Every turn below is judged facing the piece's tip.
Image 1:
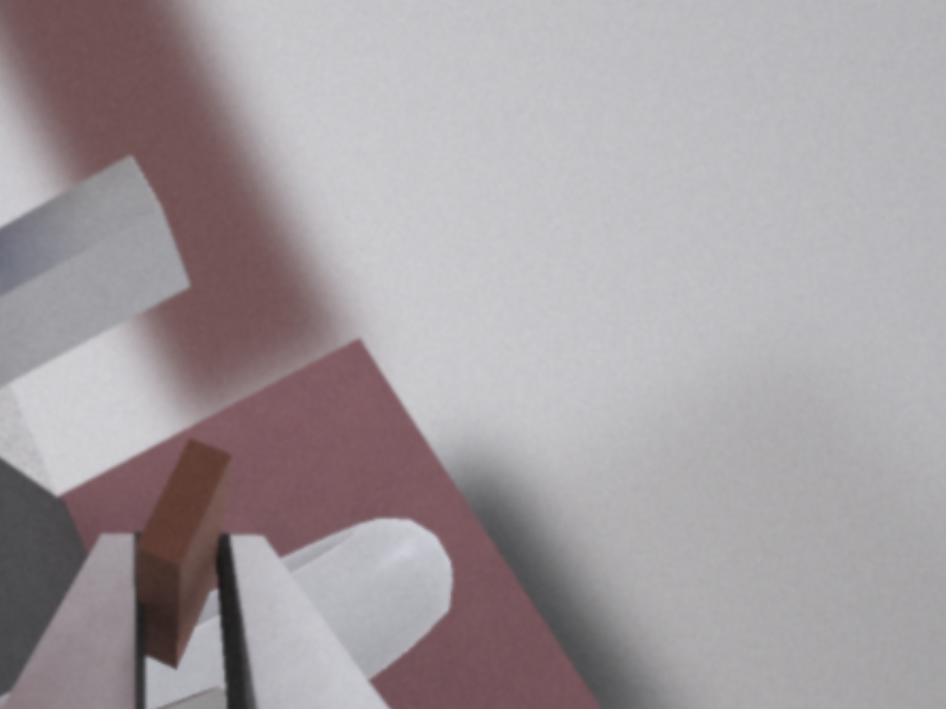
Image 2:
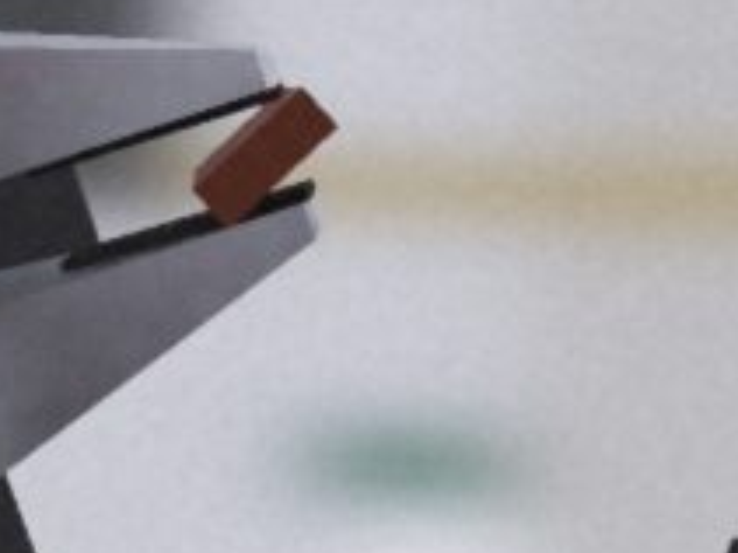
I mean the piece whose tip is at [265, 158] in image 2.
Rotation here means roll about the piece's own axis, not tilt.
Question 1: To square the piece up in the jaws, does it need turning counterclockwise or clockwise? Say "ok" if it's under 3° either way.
Clockwise
